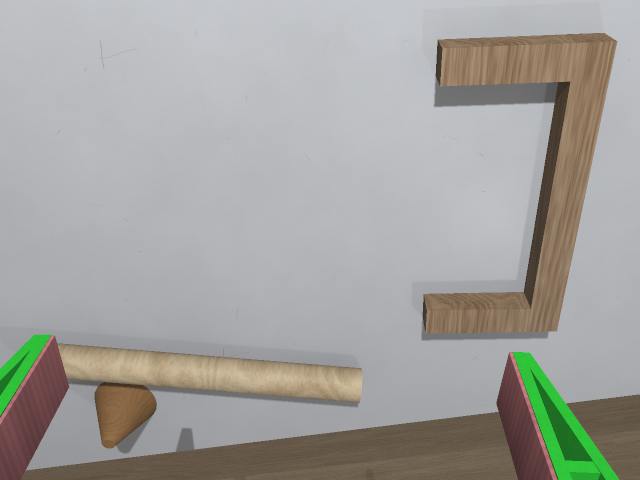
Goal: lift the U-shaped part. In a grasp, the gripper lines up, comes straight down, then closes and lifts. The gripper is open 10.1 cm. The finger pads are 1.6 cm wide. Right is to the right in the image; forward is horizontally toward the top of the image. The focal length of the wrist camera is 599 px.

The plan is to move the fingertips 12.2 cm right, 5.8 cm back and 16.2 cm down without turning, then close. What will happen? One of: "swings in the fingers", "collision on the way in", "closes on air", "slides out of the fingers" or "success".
success

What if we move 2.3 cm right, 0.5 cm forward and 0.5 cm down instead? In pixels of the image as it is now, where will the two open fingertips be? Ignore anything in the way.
(165, 330) and (602, 346)
